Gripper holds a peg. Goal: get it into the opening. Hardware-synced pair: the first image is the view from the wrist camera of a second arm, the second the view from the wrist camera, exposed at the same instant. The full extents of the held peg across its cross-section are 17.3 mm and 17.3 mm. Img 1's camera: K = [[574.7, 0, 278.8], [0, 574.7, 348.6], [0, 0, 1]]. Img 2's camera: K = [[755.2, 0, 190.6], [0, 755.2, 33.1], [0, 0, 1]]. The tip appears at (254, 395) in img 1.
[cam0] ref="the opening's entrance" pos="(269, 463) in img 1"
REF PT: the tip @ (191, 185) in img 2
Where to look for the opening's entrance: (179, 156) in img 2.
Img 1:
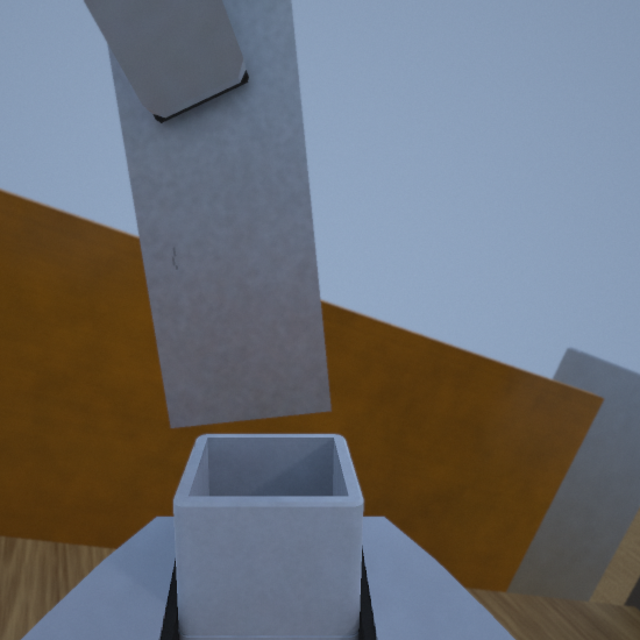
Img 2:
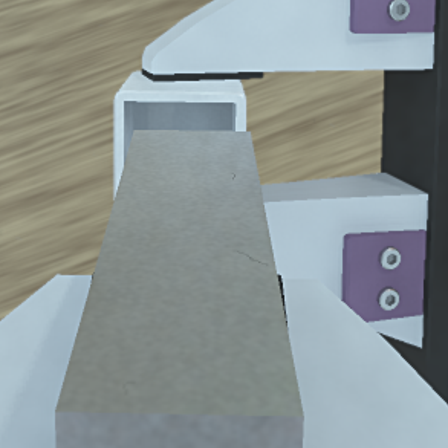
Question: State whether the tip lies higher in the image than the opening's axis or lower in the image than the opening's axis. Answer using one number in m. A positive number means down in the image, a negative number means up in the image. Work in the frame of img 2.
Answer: 0.0018
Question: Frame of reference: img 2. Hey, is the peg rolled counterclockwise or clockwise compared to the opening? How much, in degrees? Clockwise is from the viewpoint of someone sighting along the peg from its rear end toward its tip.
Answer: 0.0 degrees
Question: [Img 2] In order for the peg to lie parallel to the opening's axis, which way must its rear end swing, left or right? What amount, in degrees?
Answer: left, 0.4 degrees
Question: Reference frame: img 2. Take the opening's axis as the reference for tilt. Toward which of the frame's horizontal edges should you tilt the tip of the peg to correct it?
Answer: Toward the bottom edge
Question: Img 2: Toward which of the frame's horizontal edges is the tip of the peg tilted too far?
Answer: Toward the top edge
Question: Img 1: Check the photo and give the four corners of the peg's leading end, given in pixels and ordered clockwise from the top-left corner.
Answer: (194, 382), (320, 368), (331, 411), (170, 428)
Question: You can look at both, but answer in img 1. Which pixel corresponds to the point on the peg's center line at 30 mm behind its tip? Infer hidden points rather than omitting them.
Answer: (220, 135)
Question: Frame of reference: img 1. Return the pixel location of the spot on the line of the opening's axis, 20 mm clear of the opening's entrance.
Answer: (269, 309)
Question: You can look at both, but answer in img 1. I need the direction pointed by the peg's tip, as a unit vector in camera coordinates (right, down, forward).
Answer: [0.11, 0.97, 0.22]
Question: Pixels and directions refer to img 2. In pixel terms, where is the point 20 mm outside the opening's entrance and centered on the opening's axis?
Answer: (173, 192)
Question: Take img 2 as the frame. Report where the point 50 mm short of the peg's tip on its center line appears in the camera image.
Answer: (182, 413)
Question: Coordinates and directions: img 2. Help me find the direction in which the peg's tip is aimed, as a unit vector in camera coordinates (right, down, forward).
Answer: [0.02, -0.20, 0.98]
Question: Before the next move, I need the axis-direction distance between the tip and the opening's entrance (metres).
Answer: 0.0099 m
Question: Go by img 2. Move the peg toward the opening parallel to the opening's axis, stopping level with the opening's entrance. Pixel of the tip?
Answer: (192, 168)
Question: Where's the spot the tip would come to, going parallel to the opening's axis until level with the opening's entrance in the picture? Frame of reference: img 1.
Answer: (254, 470)
